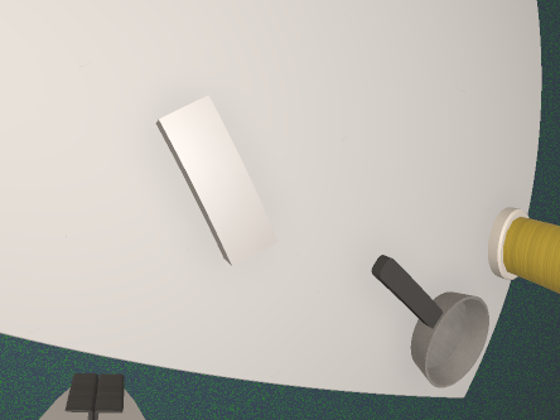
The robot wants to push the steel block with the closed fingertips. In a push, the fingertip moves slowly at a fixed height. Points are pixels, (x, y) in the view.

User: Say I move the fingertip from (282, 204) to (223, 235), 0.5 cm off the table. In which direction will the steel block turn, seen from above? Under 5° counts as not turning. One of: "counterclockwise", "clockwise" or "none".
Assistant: clockwise
